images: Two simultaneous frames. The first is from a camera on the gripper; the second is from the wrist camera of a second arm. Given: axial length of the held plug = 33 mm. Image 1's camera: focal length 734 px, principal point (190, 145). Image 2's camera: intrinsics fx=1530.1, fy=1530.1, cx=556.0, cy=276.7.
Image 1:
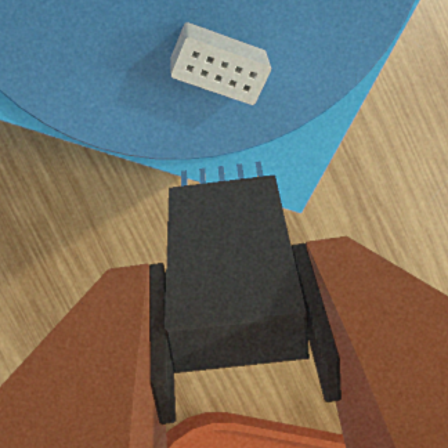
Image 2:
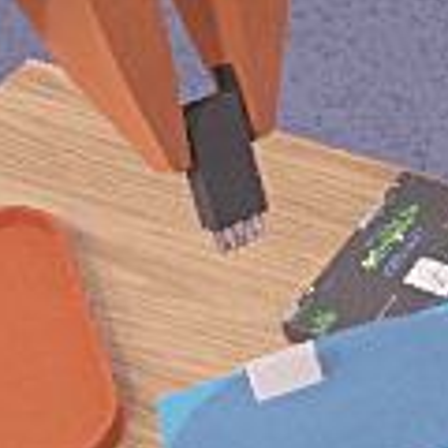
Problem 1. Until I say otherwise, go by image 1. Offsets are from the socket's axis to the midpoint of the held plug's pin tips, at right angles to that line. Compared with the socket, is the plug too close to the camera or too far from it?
Too far
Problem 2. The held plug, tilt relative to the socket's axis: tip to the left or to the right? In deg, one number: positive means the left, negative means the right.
-1.3
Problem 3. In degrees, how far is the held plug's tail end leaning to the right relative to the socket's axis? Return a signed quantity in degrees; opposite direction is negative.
-1.3
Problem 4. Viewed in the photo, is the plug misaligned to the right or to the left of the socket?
Left
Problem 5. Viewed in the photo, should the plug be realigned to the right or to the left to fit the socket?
Right
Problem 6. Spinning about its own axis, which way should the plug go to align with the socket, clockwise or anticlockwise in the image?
It should go clockwise.
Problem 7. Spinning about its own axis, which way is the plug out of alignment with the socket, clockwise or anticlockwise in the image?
It's out anticlockwise.
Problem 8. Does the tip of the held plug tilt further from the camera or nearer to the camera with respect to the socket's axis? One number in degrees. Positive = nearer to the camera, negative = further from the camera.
-1.7
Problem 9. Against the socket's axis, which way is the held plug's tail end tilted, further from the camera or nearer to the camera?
Nearer
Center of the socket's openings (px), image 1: (221, 72)
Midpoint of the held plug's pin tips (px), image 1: (222, 176)
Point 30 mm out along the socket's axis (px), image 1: (238, 166)
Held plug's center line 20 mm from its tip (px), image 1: (230, 266)
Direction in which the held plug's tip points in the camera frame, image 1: [-0.01, -0.47, 0.88]
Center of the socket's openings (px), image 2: (279, 357)
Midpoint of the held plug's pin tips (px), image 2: (243, 246)
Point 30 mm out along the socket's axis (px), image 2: (239, 229)
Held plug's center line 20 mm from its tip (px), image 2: (218, 158)
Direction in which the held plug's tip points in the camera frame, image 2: [0.19, 0.92, 0.33]
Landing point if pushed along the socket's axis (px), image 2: (276, 350)
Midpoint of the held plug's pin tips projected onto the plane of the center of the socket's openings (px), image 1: (210, 96)
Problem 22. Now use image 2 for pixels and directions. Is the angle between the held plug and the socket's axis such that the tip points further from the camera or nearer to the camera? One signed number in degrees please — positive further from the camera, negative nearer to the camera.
0.8
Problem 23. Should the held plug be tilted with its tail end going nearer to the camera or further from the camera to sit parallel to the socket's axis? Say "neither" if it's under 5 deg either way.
neither
